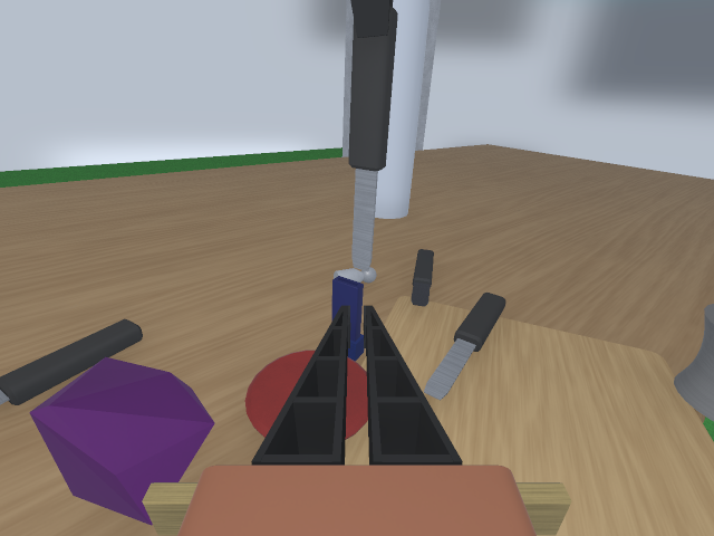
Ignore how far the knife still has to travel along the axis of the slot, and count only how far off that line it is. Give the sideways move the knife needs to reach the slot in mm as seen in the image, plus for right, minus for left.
-8 mm
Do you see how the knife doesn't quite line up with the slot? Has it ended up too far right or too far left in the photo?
It's ended up too far right.
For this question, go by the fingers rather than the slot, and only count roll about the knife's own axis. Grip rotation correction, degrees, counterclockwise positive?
+23.7°
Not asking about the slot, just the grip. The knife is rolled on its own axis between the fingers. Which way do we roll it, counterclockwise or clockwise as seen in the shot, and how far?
Counterclockwise, 23.7°
